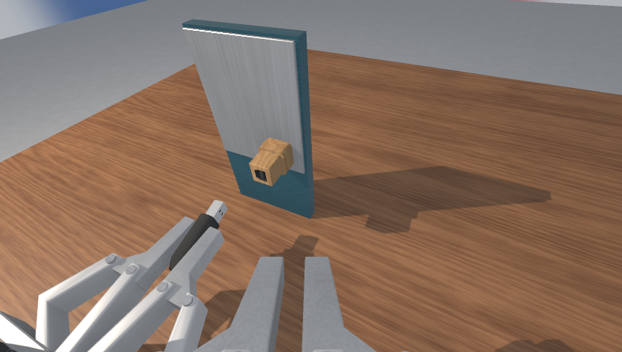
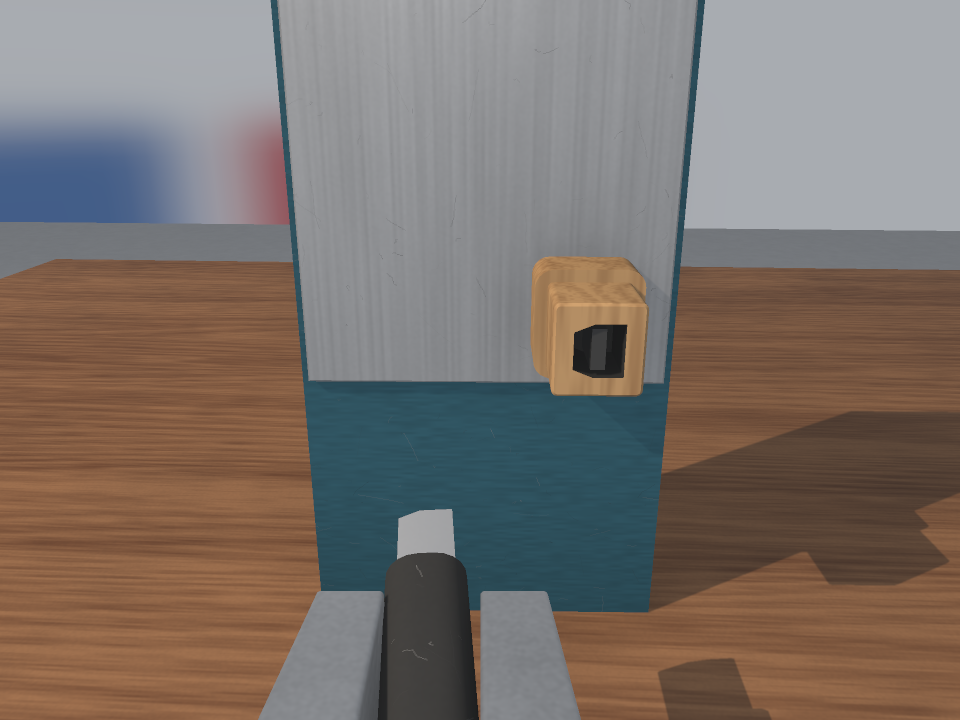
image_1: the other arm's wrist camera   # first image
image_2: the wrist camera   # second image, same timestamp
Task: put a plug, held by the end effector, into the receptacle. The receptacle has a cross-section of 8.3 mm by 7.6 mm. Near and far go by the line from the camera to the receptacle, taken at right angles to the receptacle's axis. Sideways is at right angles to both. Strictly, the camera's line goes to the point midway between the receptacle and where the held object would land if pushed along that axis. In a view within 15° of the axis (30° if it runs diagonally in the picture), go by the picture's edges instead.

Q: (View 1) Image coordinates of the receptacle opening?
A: (260,175)

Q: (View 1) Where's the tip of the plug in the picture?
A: (220,203)

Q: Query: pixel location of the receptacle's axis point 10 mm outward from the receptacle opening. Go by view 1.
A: (250,186)

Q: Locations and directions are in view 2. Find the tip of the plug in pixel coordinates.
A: (426,532)

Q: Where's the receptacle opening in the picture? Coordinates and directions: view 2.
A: (599,351)

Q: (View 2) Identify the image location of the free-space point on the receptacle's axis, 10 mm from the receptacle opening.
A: (609,375)

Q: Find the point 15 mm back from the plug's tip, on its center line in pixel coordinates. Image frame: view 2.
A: (427,613)

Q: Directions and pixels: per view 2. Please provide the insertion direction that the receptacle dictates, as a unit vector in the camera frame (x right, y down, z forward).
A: [0.02, -0.34, 0.94]

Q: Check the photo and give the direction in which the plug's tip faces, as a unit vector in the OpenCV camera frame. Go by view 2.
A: [-0.07, -0.45, 0.89]

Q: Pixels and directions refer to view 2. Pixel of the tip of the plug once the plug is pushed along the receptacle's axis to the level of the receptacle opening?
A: (434,479)

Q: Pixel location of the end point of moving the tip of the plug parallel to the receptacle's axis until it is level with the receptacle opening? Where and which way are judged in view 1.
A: (235,187)

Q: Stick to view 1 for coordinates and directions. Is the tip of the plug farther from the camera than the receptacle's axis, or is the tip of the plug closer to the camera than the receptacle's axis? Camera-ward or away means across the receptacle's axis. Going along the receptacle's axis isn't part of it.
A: farther

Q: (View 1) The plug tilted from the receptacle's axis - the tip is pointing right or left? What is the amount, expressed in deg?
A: 8 degrees left

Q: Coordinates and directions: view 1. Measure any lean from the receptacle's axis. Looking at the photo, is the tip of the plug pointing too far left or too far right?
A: It's pointing too far left.

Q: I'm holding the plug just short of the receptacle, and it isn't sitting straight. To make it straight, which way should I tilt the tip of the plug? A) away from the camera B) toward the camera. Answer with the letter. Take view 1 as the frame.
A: A

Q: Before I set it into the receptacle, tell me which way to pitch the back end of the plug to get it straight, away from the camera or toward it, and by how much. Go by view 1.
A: Toward the camera by 2°

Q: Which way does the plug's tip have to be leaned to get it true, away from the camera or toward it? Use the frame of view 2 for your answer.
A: Away

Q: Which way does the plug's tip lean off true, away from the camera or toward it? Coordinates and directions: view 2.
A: Toward
